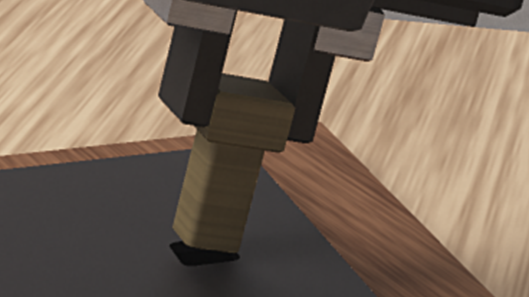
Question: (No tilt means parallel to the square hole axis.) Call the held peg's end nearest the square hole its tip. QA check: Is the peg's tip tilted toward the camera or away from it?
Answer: The tip is tilted 7° toward the camera.
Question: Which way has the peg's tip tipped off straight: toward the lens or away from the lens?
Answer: Toward the lens, by 7°.
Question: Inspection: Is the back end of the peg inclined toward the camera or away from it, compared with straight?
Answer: The back end is inclined 7° away from the camera.
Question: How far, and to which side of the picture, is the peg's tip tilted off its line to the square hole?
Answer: 14° to the left
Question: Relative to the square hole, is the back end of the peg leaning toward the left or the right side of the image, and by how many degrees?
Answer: Toward the right side, 14 degrees
